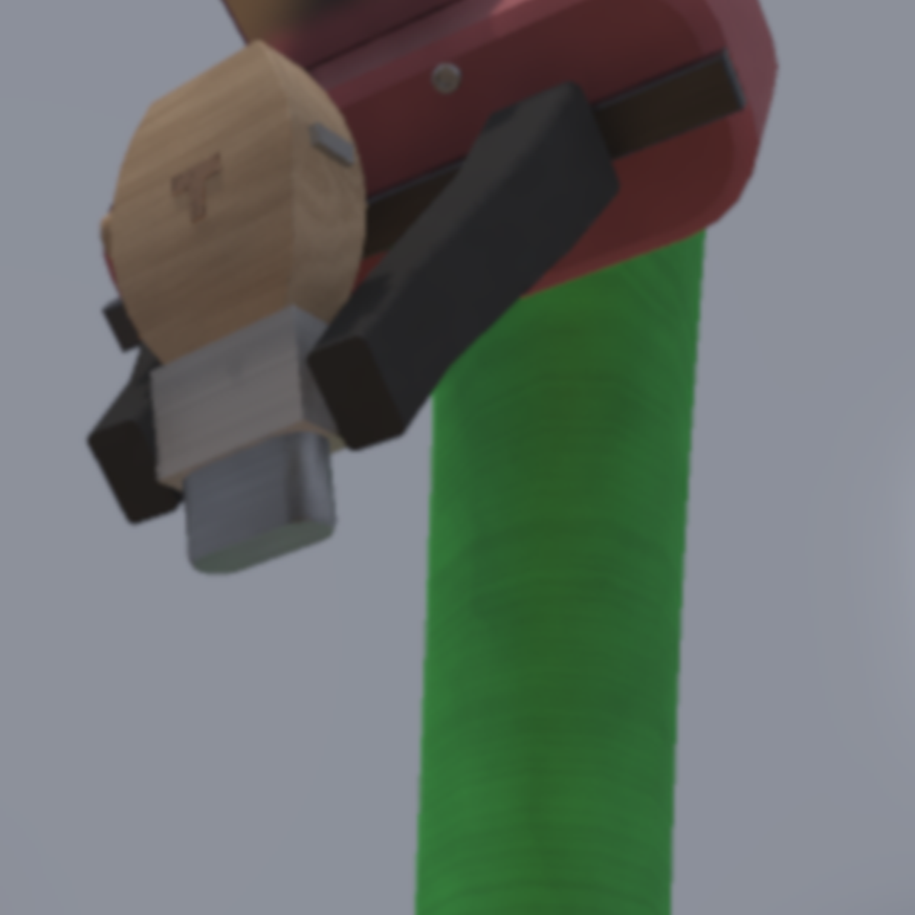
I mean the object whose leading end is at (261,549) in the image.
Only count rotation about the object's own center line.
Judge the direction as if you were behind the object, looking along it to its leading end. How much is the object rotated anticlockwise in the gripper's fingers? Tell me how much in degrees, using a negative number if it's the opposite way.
-9
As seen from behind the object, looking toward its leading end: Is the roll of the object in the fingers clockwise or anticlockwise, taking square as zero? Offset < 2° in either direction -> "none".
clockwise
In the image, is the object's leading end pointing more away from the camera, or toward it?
toward
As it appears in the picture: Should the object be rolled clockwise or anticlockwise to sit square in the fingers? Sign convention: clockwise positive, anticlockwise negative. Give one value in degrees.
+9
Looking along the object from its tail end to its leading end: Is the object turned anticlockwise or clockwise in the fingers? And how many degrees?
9° clockwise
